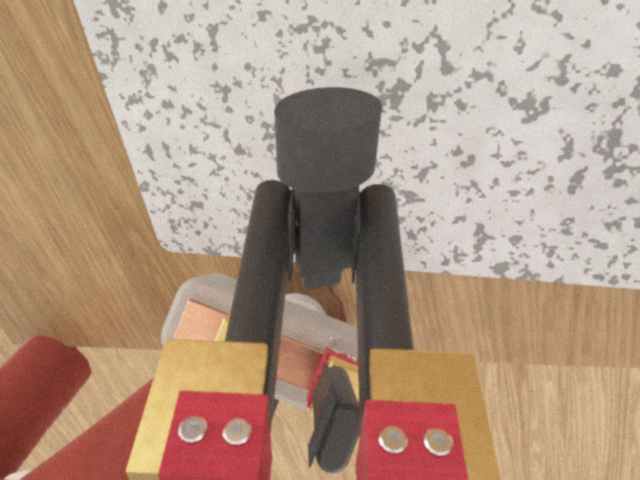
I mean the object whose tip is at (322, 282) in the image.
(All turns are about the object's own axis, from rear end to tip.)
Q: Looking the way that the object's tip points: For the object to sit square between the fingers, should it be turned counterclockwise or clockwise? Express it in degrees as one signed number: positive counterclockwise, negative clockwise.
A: -17
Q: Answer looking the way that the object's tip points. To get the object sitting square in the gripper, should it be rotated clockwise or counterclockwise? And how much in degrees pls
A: clockwise, 17°
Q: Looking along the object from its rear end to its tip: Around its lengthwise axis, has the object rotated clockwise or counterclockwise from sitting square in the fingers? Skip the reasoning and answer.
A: counterclockwise
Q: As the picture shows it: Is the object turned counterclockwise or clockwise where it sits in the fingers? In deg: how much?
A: counterclockwise, 17°
